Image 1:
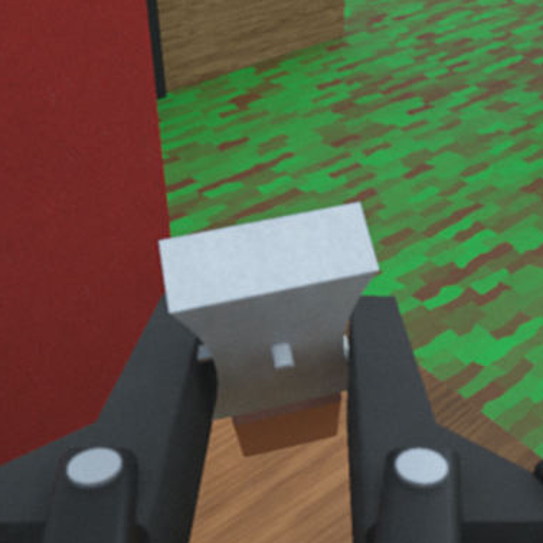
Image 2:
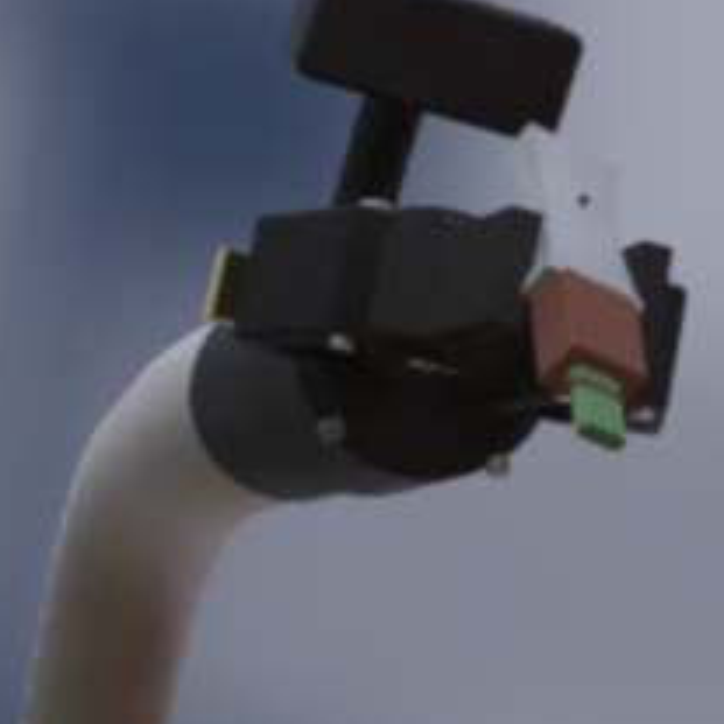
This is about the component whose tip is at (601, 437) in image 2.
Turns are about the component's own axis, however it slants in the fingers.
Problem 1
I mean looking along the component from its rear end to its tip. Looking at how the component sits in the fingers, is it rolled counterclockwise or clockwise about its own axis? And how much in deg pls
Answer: 13° counterclockwise
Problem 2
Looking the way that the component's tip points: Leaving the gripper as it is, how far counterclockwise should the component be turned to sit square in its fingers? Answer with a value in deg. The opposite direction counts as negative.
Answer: -13
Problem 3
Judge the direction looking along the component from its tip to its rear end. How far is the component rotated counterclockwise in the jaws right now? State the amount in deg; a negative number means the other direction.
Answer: -13
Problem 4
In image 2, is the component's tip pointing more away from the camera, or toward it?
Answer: toward
